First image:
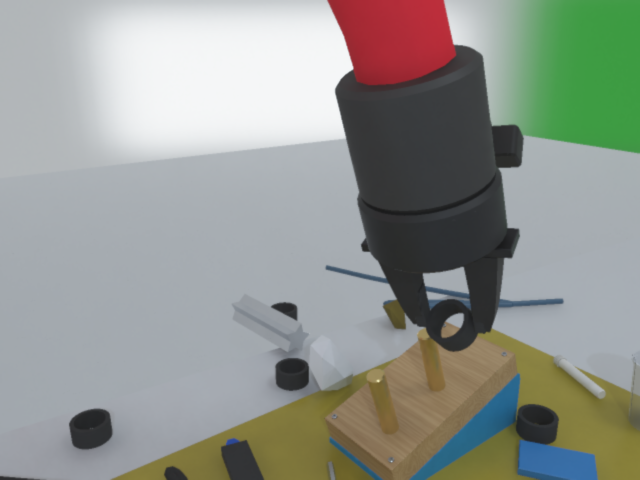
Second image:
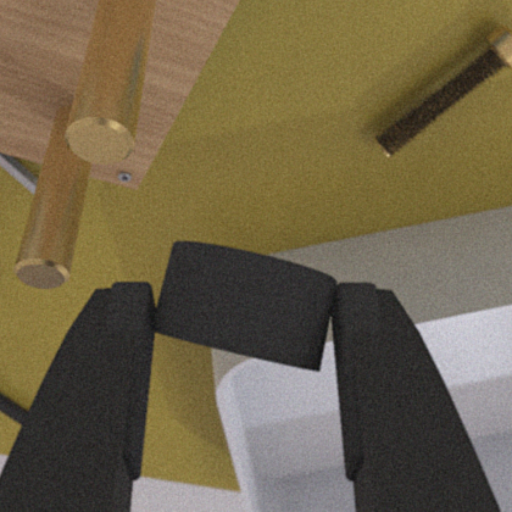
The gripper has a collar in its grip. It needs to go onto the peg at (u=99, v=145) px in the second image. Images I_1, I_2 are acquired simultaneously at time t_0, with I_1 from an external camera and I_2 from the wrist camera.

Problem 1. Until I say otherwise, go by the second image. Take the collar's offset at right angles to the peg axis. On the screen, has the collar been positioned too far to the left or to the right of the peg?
It has been positioned too far to the right.
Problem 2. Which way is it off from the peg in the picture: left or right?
Right
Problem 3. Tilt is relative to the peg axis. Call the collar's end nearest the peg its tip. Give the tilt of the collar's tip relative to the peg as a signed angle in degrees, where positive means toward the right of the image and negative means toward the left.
+10°
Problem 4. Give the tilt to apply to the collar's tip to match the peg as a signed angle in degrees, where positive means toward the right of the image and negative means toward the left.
-10°
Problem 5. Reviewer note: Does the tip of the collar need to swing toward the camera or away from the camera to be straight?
The tip needs to swing 28° away from the camera.
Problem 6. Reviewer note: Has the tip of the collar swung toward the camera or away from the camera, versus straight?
The tip has swung 28° toward the camera.
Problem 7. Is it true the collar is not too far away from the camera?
No
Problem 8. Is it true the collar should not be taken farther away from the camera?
Yes
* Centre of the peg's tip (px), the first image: [425, 333]
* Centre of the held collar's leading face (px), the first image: [457, 330]
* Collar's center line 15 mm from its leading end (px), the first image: [446, 320]
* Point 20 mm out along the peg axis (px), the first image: [421, 310]
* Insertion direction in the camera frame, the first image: [0.25, 0.84, 0.47]
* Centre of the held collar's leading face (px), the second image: [254, 262]
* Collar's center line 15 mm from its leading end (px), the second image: [234, 349]
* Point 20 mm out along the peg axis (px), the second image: [80, 237]
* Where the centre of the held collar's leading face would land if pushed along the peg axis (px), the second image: [253, 187]
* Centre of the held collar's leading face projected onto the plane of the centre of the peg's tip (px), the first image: [461, 349]
